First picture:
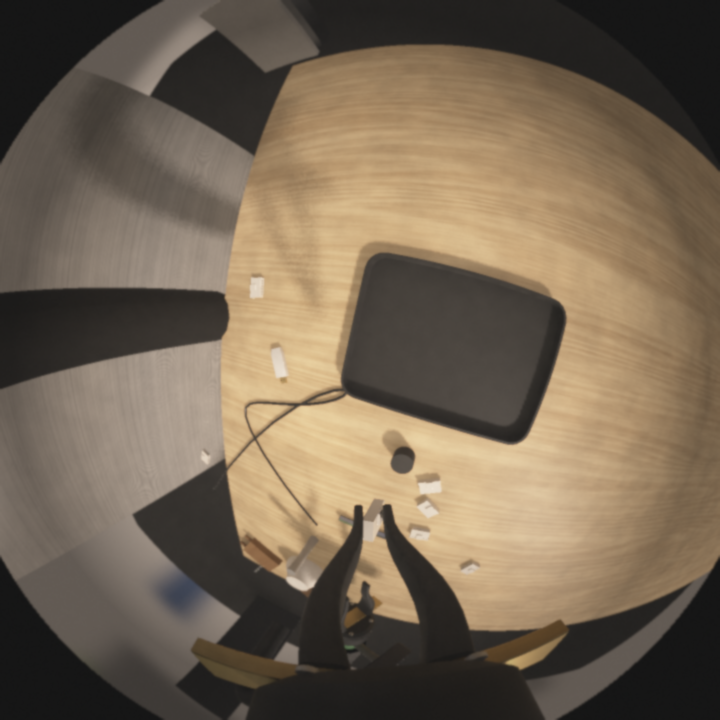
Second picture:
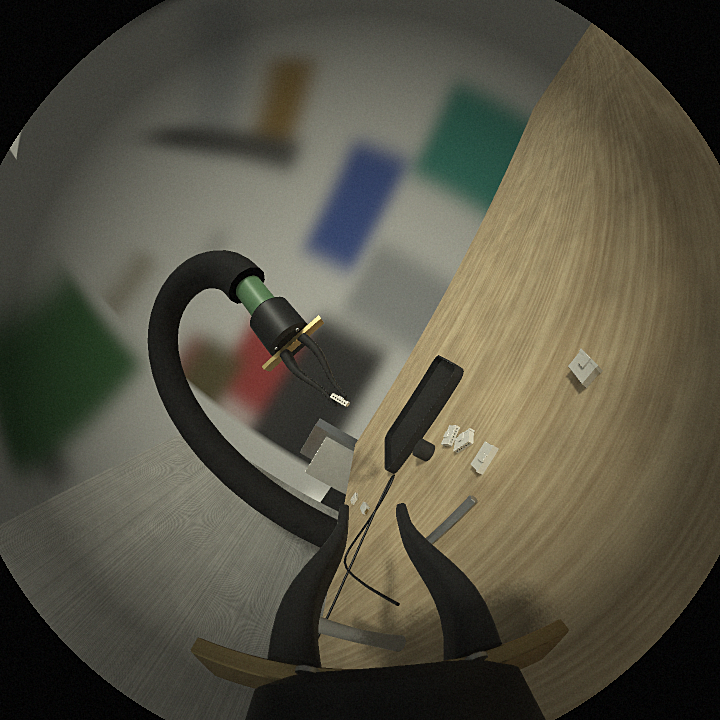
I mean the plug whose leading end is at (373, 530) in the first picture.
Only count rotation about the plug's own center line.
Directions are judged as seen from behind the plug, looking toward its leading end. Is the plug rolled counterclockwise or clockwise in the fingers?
Clockwise

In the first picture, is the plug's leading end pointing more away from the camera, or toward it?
Away

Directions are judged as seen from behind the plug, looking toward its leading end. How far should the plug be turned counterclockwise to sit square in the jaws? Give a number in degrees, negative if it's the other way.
18.4
